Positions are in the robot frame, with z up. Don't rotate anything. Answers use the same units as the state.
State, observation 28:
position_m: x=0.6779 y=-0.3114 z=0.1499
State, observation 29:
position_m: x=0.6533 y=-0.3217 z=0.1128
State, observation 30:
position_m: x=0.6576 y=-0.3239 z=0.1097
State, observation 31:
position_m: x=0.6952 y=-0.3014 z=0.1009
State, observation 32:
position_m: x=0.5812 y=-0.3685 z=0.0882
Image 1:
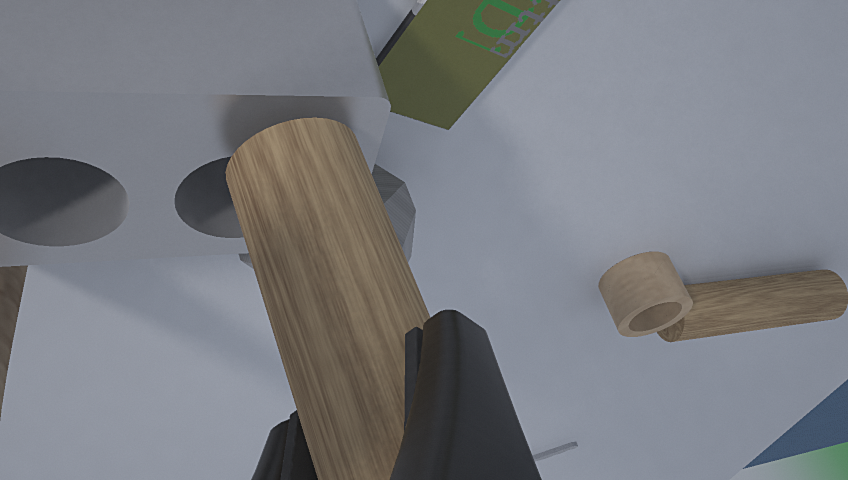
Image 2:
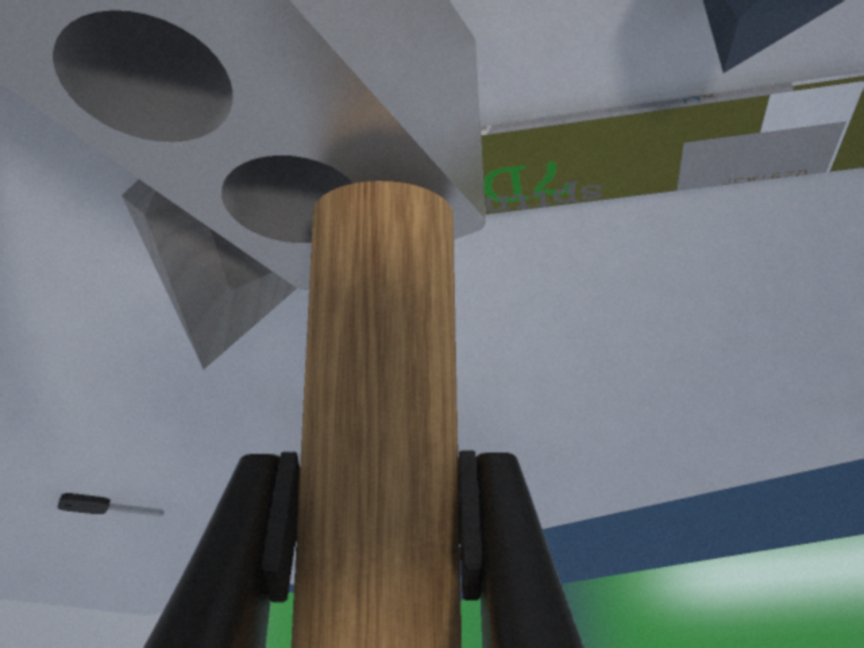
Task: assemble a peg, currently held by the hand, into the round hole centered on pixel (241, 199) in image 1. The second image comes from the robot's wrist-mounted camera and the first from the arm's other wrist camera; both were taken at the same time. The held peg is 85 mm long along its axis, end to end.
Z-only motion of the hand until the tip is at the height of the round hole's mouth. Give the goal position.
x=0.5812 y=-0.3685 z=0.0847

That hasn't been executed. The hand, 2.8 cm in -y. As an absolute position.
x=0.5812 y=-0.3965 z=0.0882
